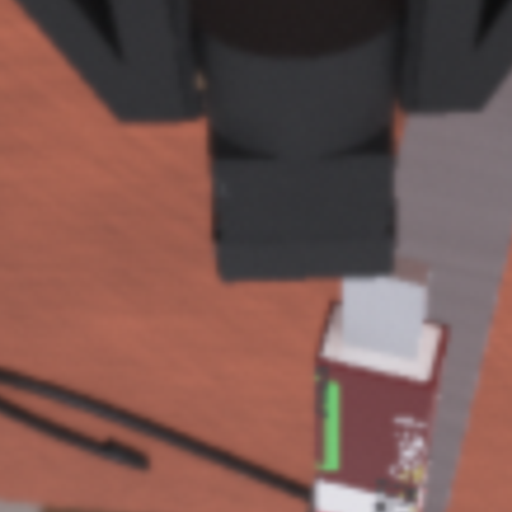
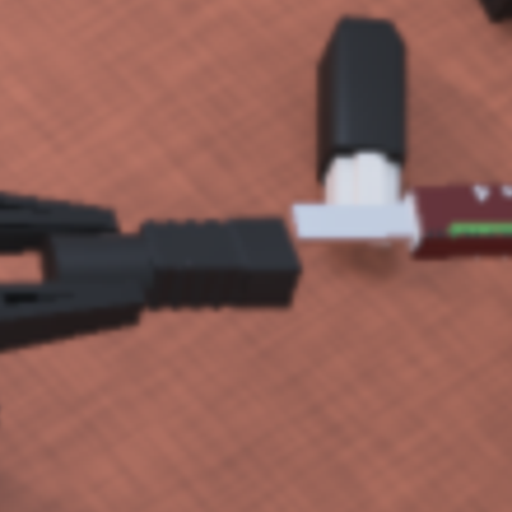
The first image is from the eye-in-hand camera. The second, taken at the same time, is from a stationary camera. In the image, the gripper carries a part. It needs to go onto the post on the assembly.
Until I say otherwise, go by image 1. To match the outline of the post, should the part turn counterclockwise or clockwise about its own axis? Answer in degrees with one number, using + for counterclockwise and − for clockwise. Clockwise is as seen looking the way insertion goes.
-16

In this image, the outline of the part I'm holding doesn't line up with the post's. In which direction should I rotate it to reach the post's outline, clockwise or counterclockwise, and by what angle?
Clockwise, 16°.

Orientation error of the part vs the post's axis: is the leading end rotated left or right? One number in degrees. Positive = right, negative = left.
0

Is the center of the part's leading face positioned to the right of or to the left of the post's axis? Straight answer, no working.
left

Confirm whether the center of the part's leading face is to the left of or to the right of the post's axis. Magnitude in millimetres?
6.7 mm left

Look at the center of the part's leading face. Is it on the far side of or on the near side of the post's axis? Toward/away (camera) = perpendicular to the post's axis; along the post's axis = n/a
far side

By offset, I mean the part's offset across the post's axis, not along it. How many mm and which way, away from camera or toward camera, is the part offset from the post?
2.5 mm away from the camera.
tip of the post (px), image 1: (387, 265)
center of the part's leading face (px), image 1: (304, 226)
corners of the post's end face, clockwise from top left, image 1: (349, 245), (430, 263), (424, 286), (343, 268)
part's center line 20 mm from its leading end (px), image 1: (301, 127)
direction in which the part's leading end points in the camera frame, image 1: [0.04, 0.26, 0.96]
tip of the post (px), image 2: (294, 225)
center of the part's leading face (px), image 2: (287, 263)
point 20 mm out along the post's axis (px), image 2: (179, 227)
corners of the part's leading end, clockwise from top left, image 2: (283, 214), (304, 267), (290, 311), (270, 258)
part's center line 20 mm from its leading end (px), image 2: (171, 265)
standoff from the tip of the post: 2.3 mm
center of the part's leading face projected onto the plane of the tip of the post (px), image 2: (300, 262)
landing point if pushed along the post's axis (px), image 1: (304, 236)

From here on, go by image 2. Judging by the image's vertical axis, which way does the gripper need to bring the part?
Up

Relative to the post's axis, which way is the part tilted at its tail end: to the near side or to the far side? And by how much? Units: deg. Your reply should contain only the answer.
0°

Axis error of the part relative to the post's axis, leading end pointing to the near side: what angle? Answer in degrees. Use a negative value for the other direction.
0
